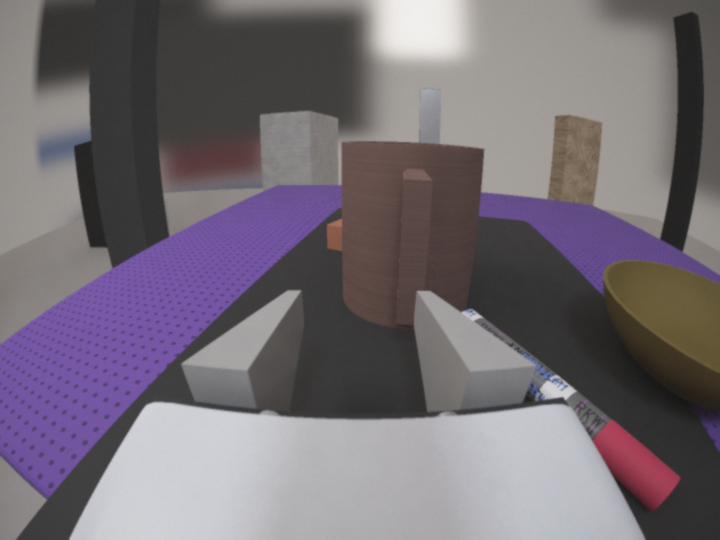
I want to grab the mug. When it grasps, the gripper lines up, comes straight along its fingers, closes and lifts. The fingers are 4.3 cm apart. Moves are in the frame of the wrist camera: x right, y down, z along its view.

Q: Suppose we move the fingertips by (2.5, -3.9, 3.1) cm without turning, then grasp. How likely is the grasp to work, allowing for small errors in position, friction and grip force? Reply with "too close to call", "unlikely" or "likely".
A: likely

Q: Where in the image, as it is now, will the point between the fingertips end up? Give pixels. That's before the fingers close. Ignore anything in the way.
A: (410, 219)

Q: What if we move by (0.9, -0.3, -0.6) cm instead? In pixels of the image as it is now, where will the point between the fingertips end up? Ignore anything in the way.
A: (382, 299)

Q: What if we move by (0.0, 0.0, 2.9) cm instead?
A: (359, 300)

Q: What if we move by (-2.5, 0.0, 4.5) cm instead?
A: (311, 297)

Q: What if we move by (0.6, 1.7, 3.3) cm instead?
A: (371, 334)

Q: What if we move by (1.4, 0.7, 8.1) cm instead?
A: (381, 304)

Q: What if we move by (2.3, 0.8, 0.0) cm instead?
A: (419, 328)

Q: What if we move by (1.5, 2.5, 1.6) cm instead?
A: (393, 360)

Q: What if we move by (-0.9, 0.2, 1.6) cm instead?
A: (338, 307)
